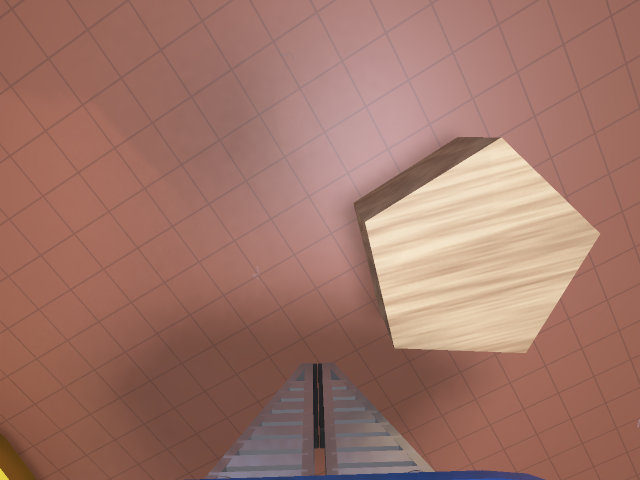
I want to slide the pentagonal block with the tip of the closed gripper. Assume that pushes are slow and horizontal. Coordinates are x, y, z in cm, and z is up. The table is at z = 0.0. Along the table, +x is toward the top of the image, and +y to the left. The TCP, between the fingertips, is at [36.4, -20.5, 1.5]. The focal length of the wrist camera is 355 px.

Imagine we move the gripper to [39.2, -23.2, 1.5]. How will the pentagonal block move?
It slides along with almost no turn.
